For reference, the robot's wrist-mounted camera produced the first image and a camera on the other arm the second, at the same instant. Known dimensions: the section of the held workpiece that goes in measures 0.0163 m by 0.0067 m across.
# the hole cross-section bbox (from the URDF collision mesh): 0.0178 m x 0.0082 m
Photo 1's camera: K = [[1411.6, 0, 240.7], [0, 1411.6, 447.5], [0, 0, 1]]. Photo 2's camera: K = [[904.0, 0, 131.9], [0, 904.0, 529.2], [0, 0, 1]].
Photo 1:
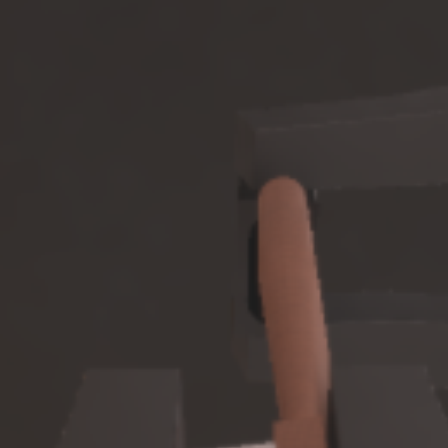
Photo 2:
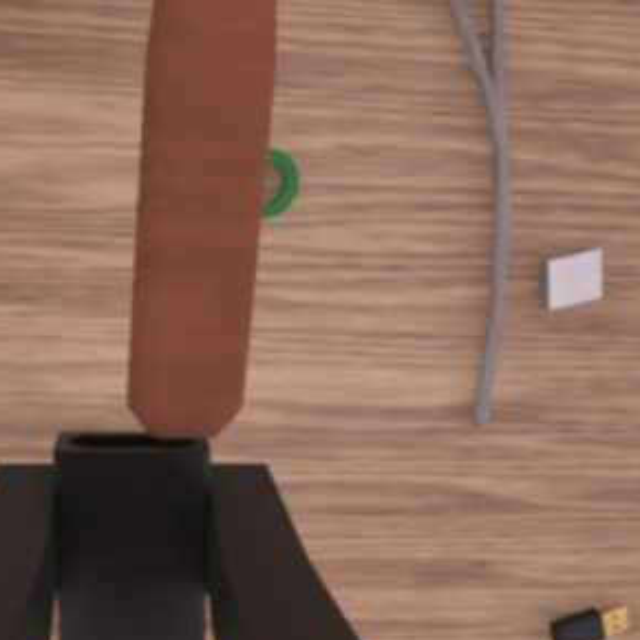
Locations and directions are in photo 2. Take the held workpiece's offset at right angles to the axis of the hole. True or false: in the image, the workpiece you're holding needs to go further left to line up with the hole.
True
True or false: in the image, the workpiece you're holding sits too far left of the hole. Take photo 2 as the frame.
False
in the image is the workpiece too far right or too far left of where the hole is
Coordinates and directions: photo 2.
too far right
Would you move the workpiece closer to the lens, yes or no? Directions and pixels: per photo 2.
No
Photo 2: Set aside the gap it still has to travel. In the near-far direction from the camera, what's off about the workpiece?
It's too near the camera.
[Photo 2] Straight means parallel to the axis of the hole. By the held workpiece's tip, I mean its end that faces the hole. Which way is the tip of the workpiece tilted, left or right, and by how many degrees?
Left, 3 degrees
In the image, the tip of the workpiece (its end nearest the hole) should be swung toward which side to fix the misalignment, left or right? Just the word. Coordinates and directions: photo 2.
right
